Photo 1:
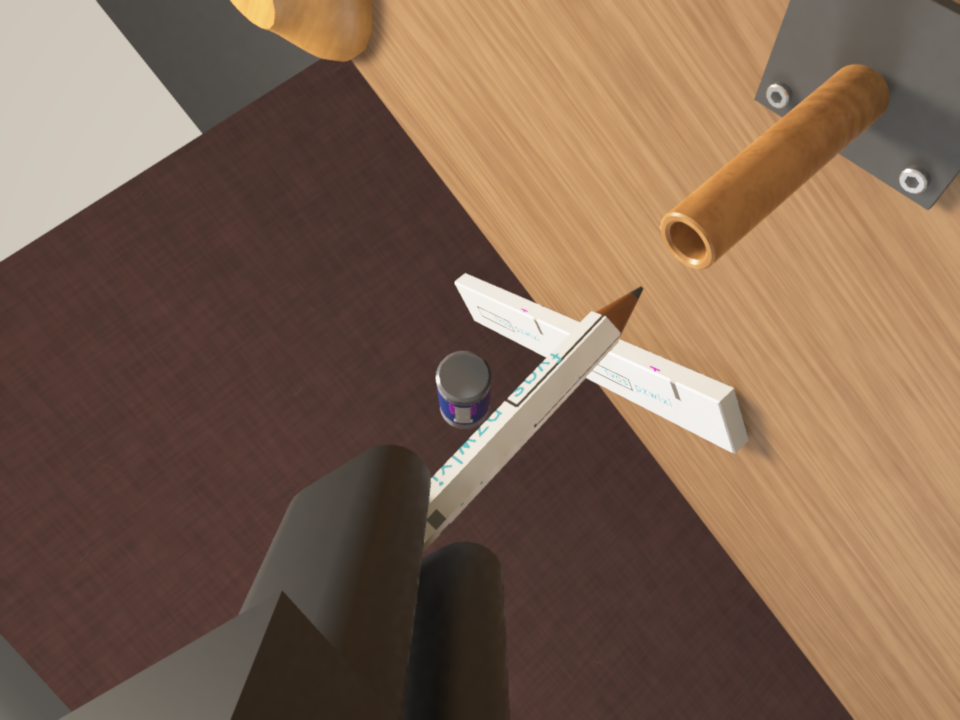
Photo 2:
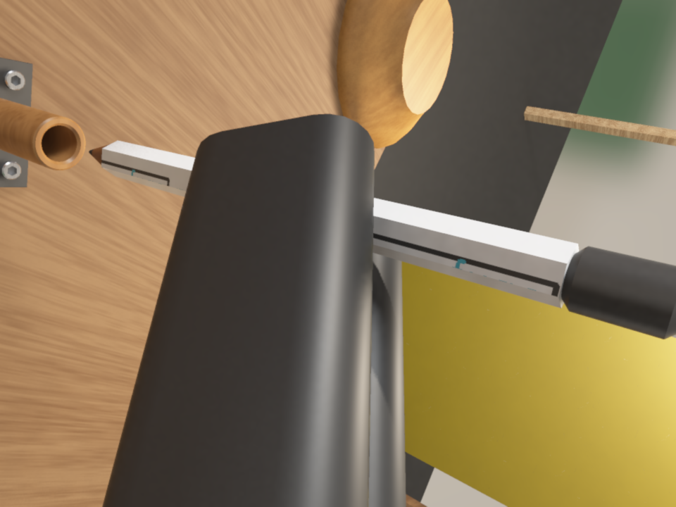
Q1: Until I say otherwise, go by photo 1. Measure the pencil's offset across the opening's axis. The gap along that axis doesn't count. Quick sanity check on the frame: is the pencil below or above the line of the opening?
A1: Below

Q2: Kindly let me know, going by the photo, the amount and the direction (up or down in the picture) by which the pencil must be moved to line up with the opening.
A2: Up, 1.0 mm

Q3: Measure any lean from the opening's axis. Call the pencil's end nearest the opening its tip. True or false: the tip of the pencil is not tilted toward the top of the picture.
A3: False

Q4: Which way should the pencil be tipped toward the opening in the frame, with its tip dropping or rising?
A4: dropping

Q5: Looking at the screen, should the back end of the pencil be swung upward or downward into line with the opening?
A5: upward

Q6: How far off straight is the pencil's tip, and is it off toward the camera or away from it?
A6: 2°, toward the camera

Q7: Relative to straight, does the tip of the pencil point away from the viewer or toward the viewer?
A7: toward

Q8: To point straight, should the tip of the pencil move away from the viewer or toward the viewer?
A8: away
